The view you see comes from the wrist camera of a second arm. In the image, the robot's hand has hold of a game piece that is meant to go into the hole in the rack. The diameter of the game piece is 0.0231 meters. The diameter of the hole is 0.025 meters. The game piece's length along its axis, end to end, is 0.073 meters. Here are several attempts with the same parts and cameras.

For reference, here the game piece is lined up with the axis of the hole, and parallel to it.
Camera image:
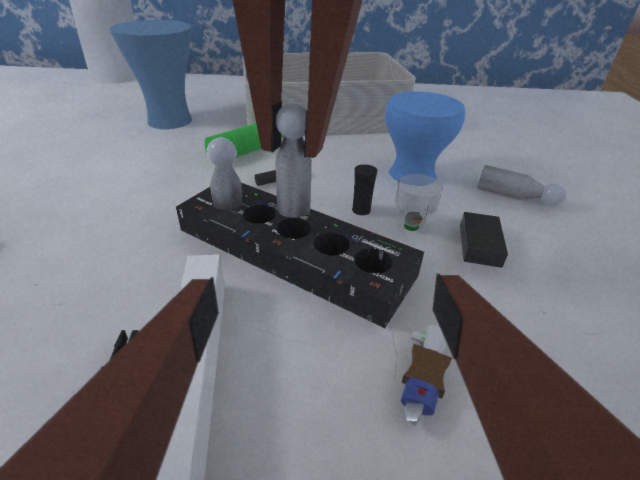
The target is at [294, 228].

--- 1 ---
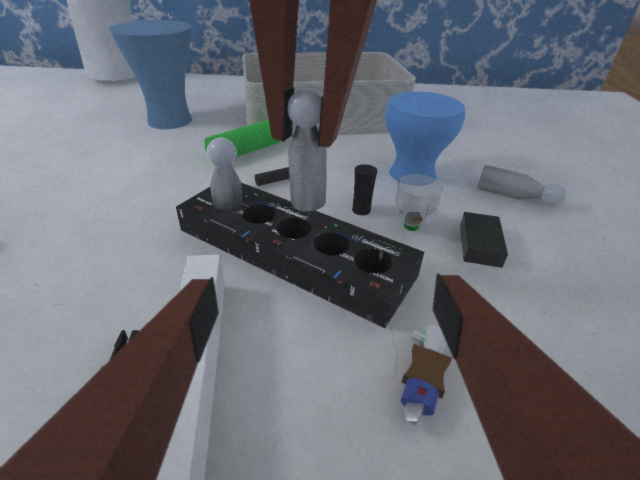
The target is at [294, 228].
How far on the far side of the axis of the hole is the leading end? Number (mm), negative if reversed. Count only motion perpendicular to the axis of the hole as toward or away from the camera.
-9
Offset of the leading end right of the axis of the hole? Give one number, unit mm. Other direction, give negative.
10
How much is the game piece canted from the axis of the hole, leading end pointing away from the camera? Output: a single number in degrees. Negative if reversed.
2
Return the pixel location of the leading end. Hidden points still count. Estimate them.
[308, 201]
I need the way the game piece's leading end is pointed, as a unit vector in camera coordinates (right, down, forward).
[0.01, 0.77, 0.64]
